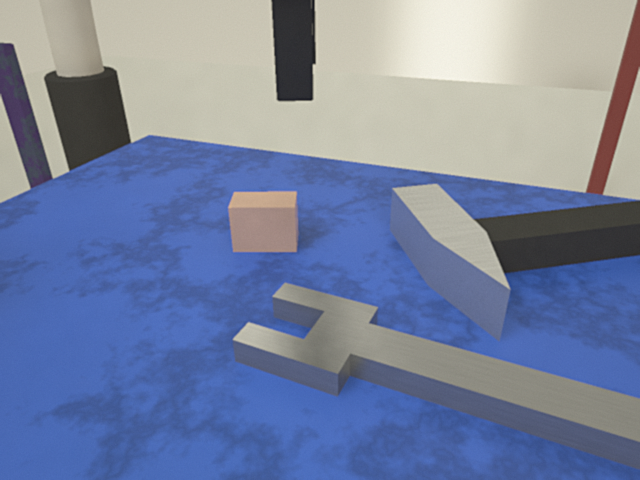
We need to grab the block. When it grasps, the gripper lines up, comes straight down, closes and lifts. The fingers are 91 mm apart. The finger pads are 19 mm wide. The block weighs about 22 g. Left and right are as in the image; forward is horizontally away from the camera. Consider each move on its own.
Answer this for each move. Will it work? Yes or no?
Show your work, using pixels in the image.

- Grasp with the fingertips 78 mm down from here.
Open fingertips: (300, 229) and (305, 171)
Their height above the table: 10 mm
Way in: a finger hits the block at (283, 200).
Answer: No

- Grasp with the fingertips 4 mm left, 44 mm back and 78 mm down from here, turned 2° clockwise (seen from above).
Open fingertips: (286, 269) and (300, 197)
Their height above the table: 9 mm
Way in: clear.
The fingers overlap it by 20 mm from their tips.
Width at the pads: 21 mm
Once gripped, the pads press on it head-on.
Weight: about 22 g
Center of mass: (265, 221), 16 mm horizontally from the middle of where it's gripped
The pads can hold that.
Answer: Yes

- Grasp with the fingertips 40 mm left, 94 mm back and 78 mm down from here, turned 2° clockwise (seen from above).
Open fingertips: (199, 331) and (237, 232)
Their height above the table: 10 mm
Way in: a finger hits the block at (250, 202).
Answer: No

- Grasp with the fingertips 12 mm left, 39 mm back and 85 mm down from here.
Open fingertips: (275, 275) and (286, 203)
Their height above the table: 3 mm
Way in: clear.
The fingers overlap it by 27 mm from their tips.
Width at the pads: 21 mm
Once gripped, the pads press on it head-on.
Weight: about 22 g
Center of mass: (265, 221), 9 mm horizontally from the middle of where it's gripped
The pads can hold that.
Answer: Yes

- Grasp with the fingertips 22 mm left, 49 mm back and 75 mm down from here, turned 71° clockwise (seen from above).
Open fingertips: (185, 241) and (336, 215)
Their height above the table: 13 mm
Way in: clear.
The fingers overlap it by 16 mm from their tips.
Width at the pads: 42 mm
Once gripped, the pads press on it head-on.
Weight: about 22 g
Center of mass: (265, 221), 4 mm horizontally from the middle of where it's gripped
The pads can hold that.
Answer: Yes
